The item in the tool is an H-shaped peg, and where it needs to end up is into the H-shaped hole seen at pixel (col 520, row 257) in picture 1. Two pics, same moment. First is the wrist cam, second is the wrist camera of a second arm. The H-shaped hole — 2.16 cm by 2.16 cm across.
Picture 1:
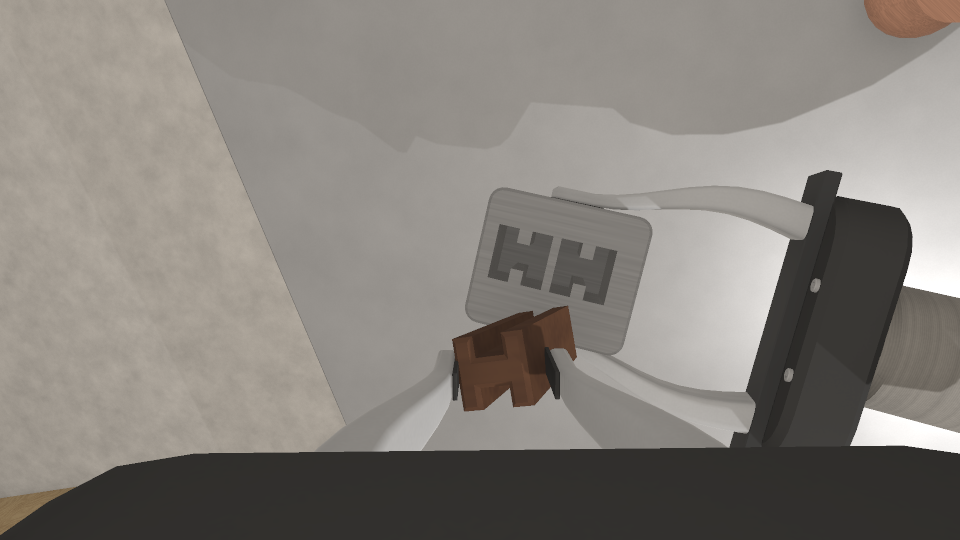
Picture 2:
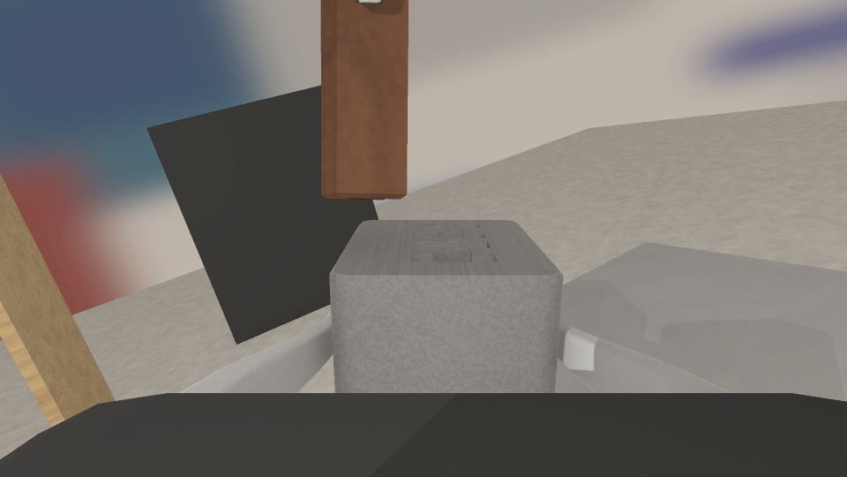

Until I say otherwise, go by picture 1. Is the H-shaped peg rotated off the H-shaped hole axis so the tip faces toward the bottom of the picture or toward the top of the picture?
Down

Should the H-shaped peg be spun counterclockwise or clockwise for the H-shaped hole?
Clockwise

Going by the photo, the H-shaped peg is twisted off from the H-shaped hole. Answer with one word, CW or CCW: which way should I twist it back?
CW

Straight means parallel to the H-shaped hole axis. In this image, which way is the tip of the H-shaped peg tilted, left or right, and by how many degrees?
Right, 10 degrees

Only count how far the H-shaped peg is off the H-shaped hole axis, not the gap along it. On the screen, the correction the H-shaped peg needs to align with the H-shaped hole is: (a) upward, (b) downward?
(a) upward

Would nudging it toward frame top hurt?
No

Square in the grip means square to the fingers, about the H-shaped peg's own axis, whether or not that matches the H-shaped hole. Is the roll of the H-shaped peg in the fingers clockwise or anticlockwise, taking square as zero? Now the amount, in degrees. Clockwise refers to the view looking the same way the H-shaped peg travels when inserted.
9° anticlockwise

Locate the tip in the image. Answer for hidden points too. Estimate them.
[547, 334]

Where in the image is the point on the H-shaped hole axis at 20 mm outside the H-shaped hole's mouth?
[515, 260]

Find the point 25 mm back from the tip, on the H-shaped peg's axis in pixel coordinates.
[532, 344]

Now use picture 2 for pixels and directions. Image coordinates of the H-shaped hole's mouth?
[447, 230]

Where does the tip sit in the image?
[362, 198]

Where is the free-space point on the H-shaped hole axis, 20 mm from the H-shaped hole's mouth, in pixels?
[448, 166]

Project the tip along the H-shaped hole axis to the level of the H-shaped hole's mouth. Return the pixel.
[363, 243]

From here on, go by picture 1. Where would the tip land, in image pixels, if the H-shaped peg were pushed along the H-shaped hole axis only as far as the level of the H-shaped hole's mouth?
[548, 327]
